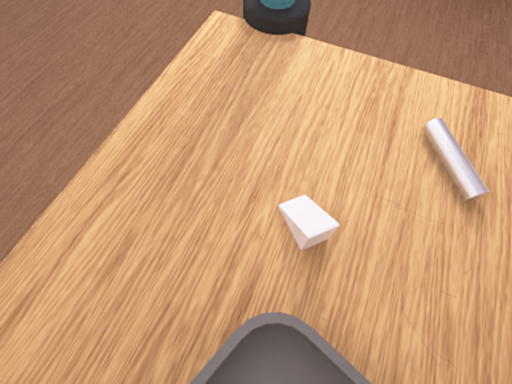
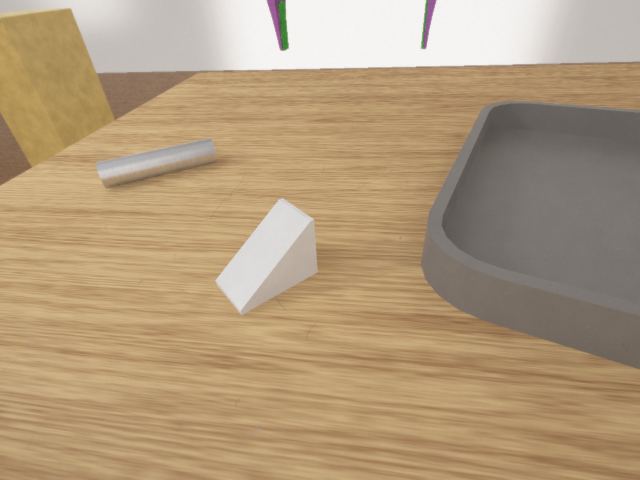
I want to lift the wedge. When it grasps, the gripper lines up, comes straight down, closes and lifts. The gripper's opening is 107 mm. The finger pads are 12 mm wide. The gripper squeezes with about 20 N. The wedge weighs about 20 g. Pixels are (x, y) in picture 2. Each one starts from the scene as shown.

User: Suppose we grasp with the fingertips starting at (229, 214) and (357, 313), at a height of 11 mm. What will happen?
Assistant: It's held firmly, and lifts cleanly.

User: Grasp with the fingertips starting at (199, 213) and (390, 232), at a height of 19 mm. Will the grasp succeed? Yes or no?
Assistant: No

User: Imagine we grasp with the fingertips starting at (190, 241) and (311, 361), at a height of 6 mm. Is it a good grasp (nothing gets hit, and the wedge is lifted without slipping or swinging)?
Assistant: Yes

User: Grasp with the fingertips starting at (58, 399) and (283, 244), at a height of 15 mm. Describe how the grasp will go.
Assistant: A finger hits the wedge on the way in.

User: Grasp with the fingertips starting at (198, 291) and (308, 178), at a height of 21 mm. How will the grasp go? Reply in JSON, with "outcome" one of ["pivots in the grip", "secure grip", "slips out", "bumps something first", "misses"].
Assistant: {"outcome": "slips out"}

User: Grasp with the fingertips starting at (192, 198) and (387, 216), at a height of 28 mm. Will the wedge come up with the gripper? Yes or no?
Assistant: No

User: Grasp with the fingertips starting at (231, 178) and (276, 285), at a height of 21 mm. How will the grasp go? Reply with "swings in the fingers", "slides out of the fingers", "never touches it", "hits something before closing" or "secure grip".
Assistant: slides out of the fingers

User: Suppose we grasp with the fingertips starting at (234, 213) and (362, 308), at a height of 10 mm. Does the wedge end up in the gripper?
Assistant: Yes.

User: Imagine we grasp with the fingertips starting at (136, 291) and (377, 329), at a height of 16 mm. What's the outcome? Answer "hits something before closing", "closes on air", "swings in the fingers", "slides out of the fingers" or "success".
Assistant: closes on air

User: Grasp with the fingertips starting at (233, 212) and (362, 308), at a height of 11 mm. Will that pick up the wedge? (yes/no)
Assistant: yes

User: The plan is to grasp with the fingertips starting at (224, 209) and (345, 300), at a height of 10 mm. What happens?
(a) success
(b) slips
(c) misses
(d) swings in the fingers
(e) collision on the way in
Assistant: a

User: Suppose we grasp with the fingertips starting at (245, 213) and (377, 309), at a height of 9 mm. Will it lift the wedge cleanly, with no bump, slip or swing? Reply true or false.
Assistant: true
